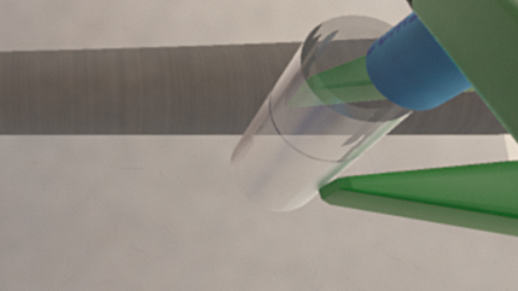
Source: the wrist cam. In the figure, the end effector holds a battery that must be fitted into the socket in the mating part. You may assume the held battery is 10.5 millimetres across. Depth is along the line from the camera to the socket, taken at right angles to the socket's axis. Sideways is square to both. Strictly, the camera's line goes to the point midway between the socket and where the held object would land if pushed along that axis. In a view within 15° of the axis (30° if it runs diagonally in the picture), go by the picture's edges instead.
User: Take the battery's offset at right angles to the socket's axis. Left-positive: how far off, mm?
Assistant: -4.2 mm
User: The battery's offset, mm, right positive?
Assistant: 4.2 mm
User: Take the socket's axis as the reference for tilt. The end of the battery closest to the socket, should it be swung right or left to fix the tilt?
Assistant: It should be swung right.
